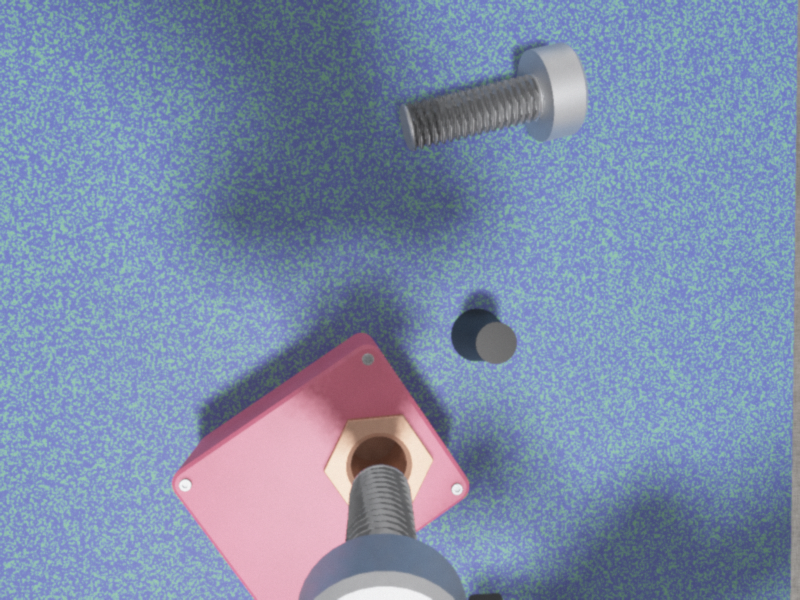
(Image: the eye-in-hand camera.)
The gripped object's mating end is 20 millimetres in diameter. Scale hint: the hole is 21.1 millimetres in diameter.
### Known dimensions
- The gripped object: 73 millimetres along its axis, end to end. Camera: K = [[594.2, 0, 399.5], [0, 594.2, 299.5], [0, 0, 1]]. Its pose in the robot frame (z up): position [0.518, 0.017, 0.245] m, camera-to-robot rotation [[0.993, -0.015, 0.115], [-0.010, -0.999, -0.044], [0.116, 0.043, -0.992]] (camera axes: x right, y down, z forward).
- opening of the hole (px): (379, 465)
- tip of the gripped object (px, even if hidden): (380, 492)
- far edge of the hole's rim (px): (385, 492)
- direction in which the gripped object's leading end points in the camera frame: [-0.04, -0.15, 0.99]
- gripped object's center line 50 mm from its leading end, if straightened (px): (398, 570)
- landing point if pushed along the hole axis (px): (373, 461)
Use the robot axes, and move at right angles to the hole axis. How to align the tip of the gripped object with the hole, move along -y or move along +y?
-y
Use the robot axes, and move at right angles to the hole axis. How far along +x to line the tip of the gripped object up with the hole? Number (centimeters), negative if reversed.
0.2
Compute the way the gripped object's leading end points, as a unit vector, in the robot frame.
[0.08, 0.11, -0.99]
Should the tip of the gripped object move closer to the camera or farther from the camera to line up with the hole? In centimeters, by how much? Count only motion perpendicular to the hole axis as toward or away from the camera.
farther, 0.2 cm
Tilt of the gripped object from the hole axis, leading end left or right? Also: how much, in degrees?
right, 6°
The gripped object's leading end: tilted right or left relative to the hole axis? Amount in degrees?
right, 6°
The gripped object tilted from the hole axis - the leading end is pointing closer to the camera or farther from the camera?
closer
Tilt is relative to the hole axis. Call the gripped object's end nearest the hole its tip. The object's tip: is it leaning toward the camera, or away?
toward
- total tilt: 8°
